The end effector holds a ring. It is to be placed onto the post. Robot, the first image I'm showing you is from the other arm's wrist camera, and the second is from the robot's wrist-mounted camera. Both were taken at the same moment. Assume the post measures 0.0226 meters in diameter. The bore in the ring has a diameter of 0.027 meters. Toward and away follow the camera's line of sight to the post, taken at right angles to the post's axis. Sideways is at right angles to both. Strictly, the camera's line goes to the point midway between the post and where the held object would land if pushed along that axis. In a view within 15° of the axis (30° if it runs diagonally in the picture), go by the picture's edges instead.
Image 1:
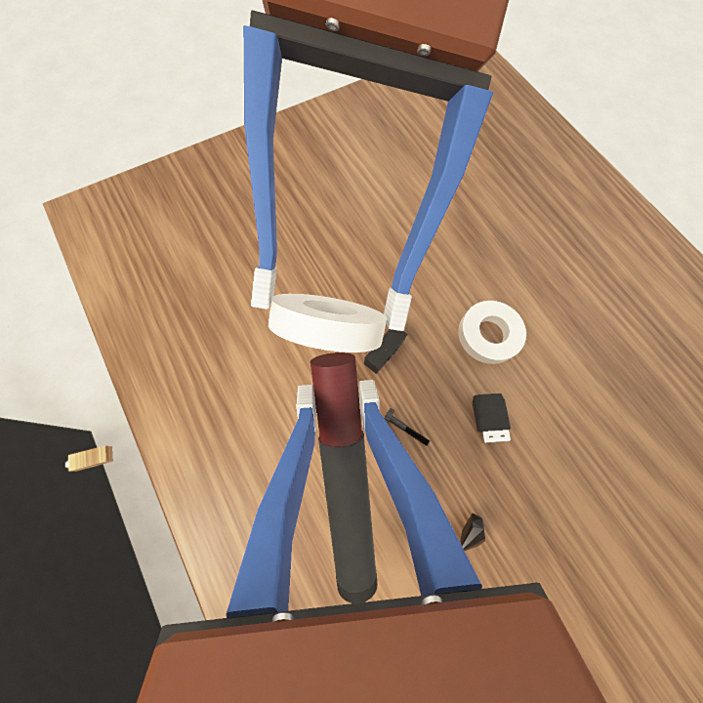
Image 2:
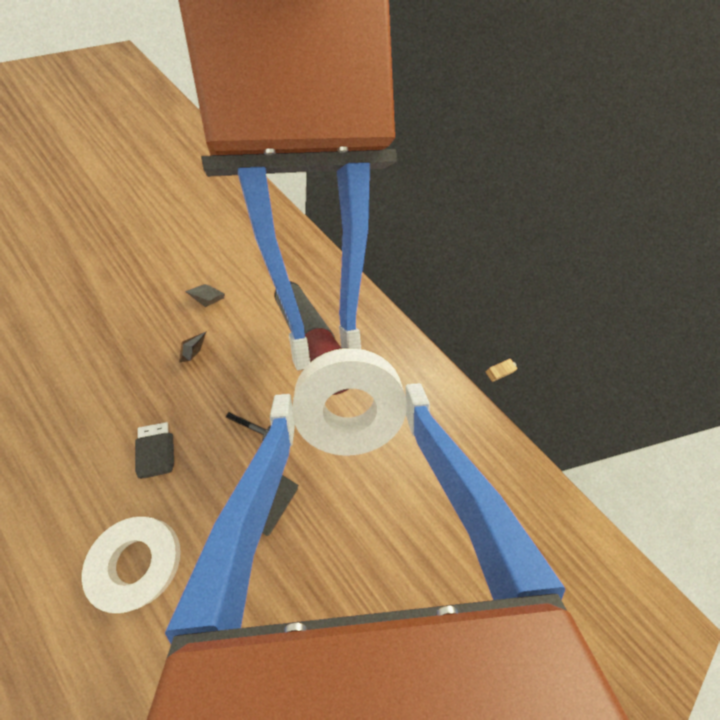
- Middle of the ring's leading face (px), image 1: (325, 332)
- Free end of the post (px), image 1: (332, 359)
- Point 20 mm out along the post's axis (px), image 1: (328, 319)
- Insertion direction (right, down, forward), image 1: [0.09, 0.96, 0.28]
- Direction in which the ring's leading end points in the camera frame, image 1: [-0.18, 0.94, 0.29]
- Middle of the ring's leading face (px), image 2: (348, 396)
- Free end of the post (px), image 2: (337, 377)
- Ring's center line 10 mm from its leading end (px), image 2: (349, 407)
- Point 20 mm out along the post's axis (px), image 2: (349, 397)
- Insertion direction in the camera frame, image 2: [-0.34, -0.46, 0.82]
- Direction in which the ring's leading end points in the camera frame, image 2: [-0.08, -0.46, 0.89]
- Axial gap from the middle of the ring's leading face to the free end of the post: 1.26 cm
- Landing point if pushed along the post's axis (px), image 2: (341, 384)
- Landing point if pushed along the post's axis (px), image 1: (328, 356)
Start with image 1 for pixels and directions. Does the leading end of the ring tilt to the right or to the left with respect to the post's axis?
Left
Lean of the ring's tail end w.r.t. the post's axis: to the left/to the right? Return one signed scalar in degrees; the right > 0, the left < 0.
16
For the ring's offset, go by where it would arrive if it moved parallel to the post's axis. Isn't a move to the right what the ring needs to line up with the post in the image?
Yes
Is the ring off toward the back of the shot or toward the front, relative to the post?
Toward the back
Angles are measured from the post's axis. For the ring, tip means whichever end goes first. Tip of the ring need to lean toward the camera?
Yes
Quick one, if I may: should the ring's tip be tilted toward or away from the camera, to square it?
Toward
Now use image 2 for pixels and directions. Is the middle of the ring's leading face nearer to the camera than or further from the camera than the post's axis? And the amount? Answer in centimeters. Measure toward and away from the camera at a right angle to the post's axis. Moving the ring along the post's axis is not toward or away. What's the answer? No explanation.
Further, 0.54 cm
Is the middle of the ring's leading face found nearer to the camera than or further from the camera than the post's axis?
Further
